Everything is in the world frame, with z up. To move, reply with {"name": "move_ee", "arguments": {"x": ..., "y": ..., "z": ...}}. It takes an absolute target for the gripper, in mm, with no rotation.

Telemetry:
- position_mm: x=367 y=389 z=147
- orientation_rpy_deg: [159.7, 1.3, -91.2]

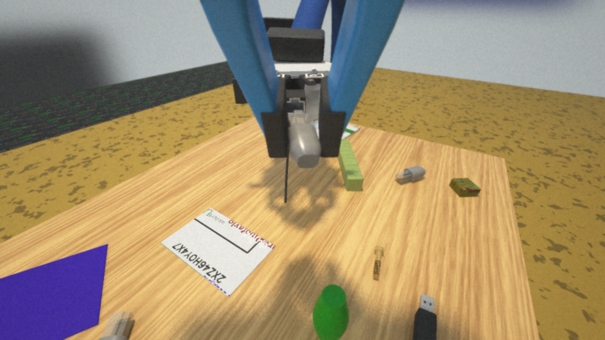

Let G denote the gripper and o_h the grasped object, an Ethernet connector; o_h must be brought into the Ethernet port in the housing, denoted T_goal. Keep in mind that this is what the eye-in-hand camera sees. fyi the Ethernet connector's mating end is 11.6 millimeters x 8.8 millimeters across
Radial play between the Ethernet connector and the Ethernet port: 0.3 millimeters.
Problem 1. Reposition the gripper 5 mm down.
{"name": "move_ee", "arguments": {"x": 367, "y": 389, "z": 142}}
